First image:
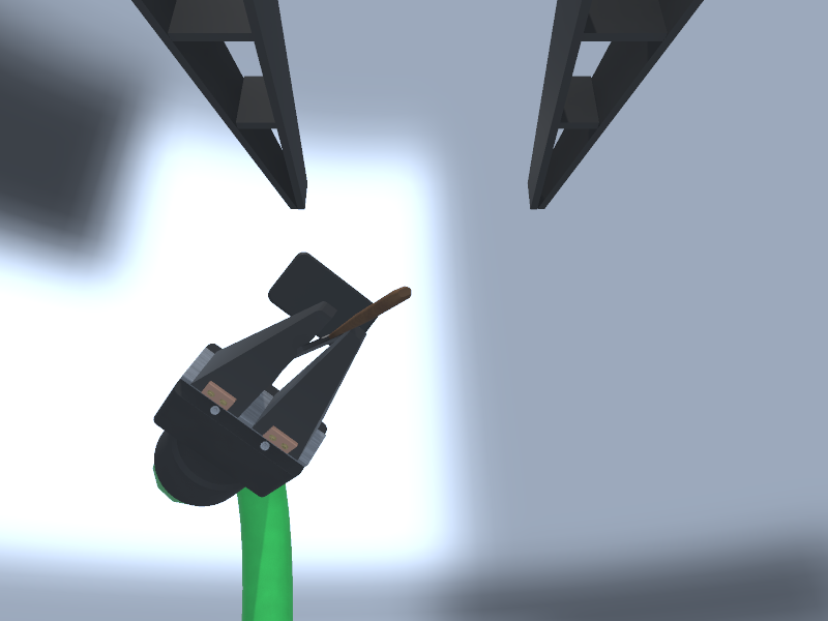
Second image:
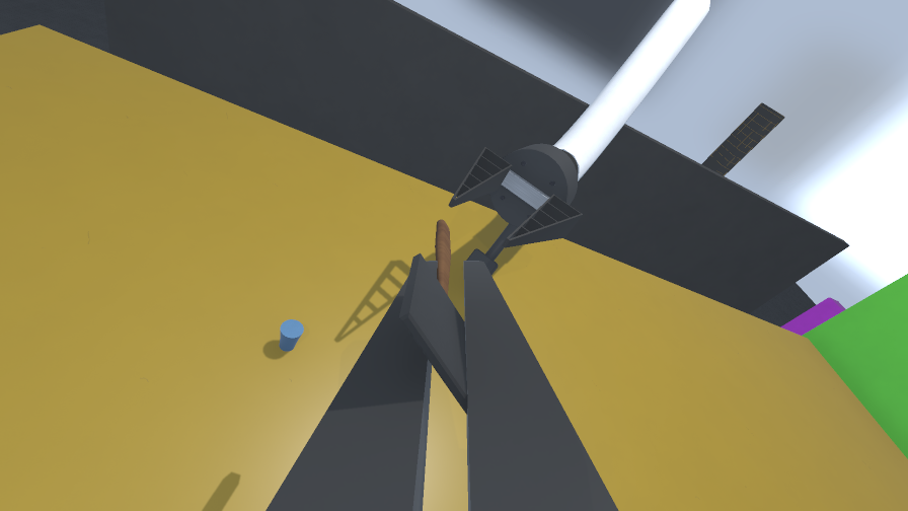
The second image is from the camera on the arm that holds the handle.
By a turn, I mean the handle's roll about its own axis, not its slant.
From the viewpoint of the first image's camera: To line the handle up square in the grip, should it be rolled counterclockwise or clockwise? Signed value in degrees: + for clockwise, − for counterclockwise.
-30
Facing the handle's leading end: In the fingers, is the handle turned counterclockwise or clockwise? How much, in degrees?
Clockwise, 30 degrees
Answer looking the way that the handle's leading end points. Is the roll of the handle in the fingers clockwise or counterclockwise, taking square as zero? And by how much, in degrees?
Counterclockwise, 30 degrees
